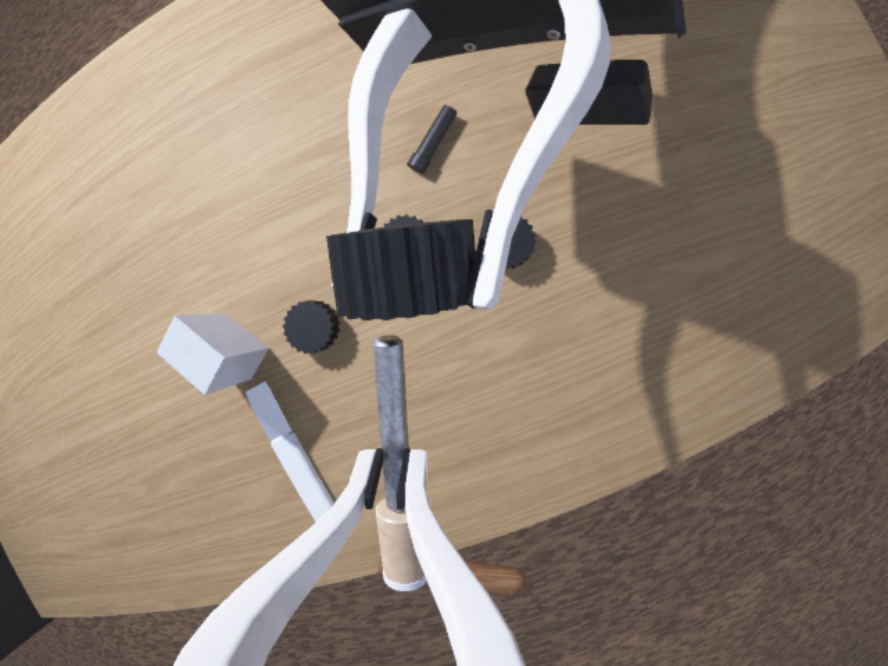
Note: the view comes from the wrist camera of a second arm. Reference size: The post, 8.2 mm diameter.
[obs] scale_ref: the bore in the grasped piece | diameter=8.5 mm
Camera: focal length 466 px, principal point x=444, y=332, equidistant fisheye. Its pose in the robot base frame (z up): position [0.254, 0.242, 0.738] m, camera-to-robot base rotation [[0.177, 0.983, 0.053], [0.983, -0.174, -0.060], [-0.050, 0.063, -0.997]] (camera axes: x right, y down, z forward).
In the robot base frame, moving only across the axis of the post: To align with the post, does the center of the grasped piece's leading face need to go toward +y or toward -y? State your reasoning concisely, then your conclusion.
Move to the right ≈ -5.7 mm, along [0.13, 0.98, -0.15]
Move away from the viewer ≈ 5.6 mm, along [-0.23, -0.12, -0.97]
y: -5.7 × 0.98 + 5.6 × -0.12 = -6.3 mm
Final answer: -y
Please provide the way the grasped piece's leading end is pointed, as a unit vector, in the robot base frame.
[0.98, -0.08, -0.20]
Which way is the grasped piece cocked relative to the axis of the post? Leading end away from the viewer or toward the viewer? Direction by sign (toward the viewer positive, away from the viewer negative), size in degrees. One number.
1
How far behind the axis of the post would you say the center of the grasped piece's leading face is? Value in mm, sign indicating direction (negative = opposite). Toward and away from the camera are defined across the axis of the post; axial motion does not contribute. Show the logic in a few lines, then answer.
Leading end at x=408, y=302, post at x=387, y=337
Gap along the axis ≈ 10.3 mm
Pushed straight on, it lands at x=409, y=342
Its miss has a component of 6.1 px toward the viewer
Scale that way ≈ 1.08 px/mm
Offset = 6.1 / 1.08 = 5.6 mm
Final answer: -5.6
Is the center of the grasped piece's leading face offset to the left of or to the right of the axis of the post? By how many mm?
Right, 5.7 mm
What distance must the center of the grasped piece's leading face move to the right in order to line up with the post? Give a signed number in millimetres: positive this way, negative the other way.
-5.7
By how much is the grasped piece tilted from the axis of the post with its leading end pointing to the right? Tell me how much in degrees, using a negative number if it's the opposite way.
4
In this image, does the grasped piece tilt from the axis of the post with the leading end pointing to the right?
Yes
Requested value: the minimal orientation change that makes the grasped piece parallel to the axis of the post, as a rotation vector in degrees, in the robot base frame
[-1, 1, -4]
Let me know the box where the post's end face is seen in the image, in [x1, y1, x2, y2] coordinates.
[376, 334, 398, 340]
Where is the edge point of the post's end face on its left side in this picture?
x=376, y=338
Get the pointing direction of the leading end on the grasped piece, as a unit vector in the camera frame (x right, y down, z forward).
[0.10, 0.96, 0.26]
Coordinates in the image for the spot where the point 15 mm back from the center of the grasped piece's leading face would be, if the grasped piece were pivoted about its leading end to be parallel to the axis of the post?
x=405, y=242
